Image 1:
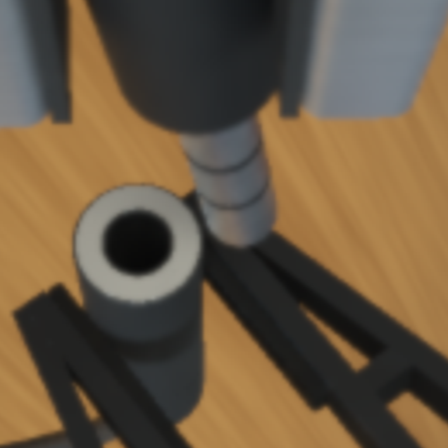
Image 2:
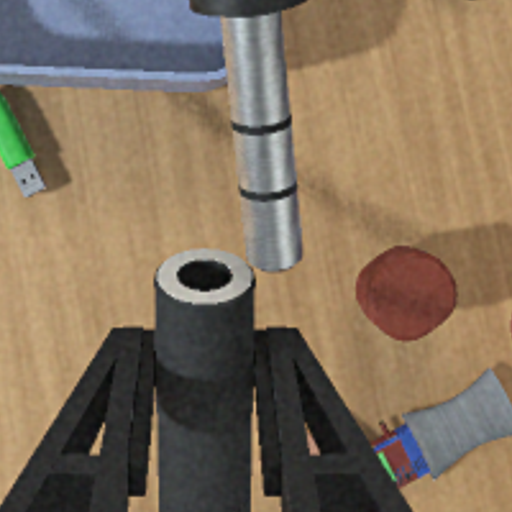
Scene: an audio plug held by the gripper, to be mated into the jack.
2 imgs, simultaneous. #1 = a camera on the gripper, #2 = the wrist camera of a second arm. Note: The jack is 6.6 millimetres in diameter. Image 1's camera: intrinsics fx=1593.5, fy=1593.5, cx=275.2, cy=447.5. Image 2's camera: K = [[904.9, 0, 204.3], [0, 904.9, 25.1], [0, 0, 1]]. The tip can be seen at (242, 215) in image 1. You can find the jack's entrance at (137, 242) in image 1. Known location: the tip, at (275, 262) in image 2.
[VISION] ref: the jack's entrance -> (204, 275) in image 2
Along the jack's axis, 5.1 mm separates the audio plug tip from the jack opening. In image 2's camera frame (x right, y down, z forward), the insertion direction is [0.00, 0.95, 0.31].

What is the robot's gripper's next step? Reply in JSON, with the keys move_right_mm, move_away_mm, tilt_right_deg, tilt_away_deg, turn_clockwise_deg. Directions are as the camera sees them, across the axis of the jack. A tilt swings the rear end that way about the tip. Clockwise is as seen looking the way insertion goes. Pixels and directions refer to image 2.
{"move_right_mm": -8.1, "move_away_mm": 4.8, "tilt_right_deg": 6, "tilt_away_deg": -3, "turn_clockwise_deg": 0}
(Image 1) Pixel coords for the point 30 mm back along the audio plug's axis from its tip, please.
(200, 53)
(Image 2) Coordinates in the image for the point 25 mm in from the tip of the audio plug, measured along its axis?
(254, 47)
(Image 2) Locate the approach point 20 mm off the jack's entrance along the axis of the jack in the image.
(204, 120)
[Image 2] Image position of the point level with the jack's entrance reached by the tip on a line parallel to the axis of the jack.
(274, 301)
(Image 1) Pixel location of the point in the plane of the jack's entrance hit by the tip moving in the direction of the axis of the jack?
(241, 237)
